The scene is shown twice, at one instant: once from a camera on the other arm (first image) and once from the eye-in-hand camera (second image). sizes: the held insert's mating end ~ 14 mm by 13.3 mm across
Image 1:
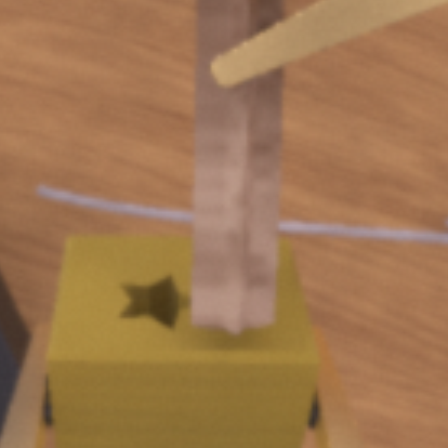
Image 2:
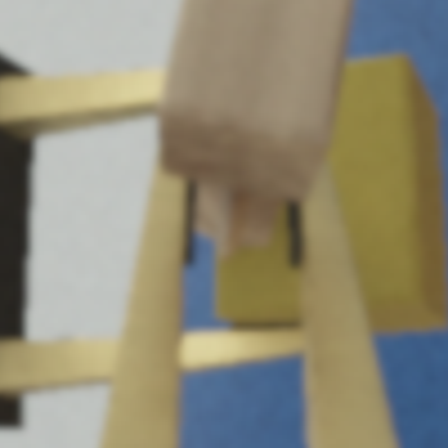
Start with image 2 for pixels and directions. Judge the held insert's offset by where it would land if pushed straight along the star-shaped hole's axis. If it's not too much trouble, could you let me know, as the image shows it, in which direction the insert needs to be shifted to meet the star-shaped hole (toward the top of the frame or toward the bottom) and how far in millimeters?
Toward the top of the frame, 11.9 mm
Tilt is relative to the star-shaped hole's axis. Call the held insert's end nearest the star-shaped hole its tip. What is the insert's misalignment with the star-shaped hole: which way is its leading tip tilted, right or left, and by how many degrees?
Left, 22 degrees
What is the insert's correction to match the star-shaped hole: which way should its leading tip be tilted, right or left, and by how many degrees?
Right, 22 degrees
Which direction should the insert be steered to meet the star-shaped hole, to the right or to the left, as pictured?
It should be steered to the right.
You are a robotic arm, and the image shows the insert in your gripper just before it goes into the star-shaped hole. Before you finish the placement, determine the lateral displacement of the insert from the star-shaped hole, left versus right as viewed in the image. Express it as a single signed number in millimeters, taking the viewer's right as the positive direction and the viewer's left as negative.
-10.2 mm
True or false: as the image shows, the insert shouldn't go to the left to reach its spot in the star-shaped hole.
True
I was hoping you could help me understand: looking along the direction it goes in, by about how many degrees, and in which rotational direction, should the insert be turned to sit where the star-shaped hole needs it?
12° counterclockwise
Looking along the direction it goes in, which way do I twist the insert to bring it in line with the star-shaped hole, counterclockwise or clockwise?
Twist it 12° counterclockwise.
